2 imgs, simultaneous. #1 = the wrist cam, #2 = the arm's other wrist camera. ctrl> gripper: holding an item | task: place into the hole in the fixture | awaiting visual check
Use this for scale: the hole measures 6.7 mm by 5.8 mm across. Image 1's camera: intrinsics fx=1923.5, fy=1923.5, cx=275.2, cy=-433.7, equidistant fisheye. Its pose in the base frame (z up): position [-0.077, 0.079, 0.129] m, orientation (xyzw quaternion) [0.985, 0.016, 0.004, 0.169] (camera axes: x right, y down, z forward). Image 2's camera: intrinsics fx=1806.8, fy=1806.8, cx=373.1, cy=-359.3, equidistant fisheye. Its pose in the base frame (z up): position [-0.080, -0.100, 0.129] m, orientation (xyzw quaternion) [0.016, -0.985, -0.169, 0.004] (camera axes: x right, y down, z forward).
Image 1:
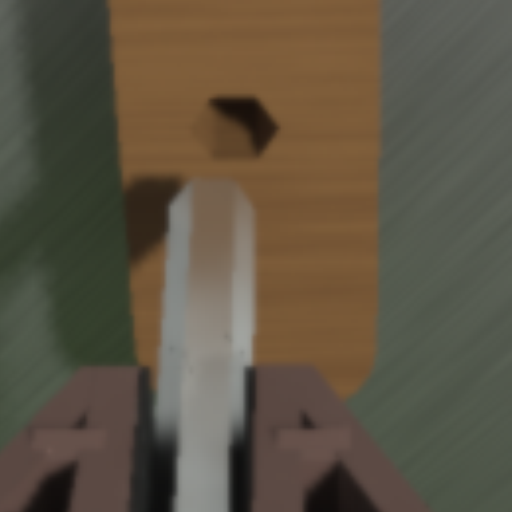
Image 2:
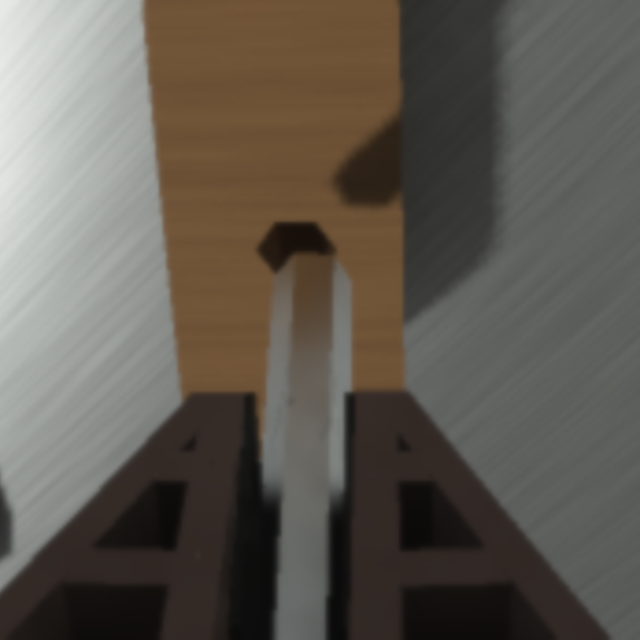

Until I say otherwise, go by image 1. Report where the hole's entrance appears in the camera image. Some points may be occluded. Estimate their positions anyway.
(234, 128)
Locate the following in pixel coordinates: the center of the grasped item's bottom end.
(212, 204)
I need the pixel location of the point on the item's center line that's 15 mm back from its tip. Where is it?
(206, 343)
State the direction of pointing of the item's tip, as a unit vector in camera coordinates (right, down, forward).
[0.00, -0.33, 0.94]
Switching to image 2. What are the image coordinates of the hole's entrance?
(296, 250)
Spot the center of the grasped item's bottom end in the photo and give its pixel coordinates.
(312, 276)
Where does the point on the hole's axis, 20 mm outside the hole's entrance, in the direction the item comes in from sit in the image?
(287, 419)
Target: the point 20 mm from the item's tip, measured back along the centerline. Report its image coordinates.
(305, 457)
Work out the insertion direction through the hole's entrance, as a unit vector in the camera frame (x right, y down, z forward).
[0.00, -0.33, 0.94]
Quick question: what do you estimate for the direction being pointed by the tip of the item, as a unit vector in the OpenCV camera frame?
[0.00, -0.33, 0.94]
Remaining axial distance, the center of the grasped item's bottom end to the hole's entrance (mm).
6.2 mm
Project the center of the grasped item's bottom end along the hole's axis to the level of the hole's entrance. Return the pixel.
(314, 228)
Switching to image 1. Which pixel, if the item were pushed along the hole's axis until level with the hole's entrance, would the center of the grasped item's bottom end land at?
(214, 153)
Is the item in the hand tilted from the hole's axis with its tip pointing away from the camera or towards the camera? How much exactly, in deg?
0 degrees
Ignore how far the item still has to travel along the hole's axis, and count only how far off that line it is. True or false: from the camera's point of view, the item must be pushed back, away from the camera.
False
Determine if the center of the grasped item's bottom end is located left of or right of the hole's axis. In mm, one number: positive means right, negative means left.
-1.4
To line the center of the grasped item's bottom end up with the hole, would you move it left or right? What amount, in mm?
1.4 mm right
